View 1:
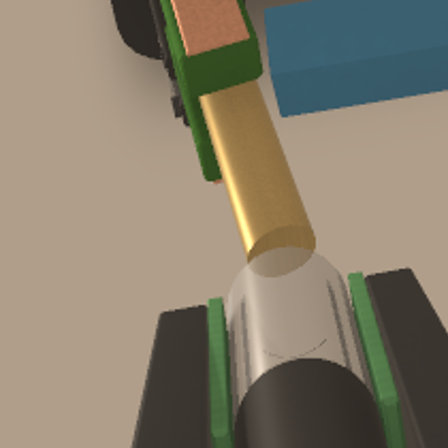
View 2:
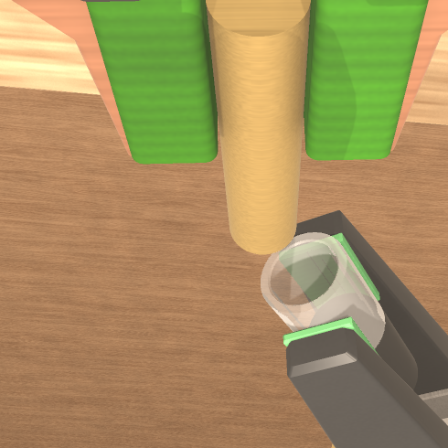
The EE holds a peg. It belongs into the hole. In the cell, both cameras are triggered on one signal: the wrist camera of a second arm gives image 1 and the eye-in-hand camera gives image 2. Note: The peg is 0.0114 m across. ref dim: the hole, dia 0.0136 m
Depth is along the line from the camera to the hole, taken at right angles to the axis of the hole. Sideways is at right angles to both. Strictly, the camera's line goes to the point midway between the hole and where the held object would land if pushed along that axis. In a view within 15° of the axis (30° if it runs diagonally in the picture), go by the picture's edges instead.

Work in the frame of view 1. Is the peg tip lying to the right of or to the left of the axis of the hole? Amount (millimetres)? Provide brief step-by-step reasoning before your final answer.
Tip at [282, 251], hole at [288, 307]
Gap along the axis ≈ 15.3 mm
Pushed straight in, it lands at [291, 312]
Its miss has a component of 2.5 px right
Scale that way ≈ 7.02 px/mm
Offset = 2.5 / 7.02 = 0.4 mm
Answer: right, 0.4 mm
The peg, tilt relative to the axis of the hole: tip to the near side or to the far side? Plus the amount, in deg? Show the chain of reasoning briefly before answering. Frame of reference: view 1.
Tip at [282, 251]
30 mm back along its center line: [234, 107]
If it were straight, that would be at [267, 160]
The difference has a component of 66.1 px to the near side
At about 5.31 px/mm, that's 66.1 / 5.31 = 12.4 mm
Its rear end leans asin(12.4 / 30) = 24° that way, so its tip points to the far side
Answer: far side, 24 deg
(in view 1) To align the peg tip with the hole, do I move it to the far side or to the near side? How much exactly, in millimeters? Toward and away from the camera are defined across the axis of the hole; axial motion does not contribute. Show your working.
View 1: tip at [282, 251], hole at [288, 307]
View 2: tip at [262, 224], hole at [302, 271]
Let g be the gap along the axis, d the offset away from view 1's camera, and s the offset to the right in view 1
s ≈ 0.3 mm
In view 1 it looks 7.6 mm out along the axis: 0.54 g - 0.84 d = 7.6
In view 2 it looks 10.4 mm out along the axis: 0.65 g + 0.34 d + 0.68 s = 10.4
Solving: g = 15.3 mm, d = 0.8 mm
Answer: near side, 0.8 mm
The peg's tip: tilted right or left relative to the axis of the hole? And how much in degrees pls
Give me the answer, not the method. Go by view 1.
right, 9 deg
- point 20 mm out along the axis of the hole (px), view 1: [276, 230]
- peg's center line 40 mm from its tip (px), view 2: [259, 52]
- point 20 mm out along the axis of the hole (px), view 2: [255, 208]
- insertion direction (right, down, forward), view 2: [0.41, 0.45, 0.79]
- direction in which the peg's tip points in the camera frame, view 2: [-0.02, 0.38, 0.93]
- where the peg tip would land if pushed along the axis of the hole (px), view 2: [298, 271]
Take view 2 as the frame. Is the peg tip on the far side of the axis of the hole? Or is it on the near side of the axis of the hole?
far side
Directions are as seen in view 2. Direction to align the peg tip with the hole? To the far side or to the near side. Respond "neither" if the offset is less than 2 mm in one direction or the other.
neither
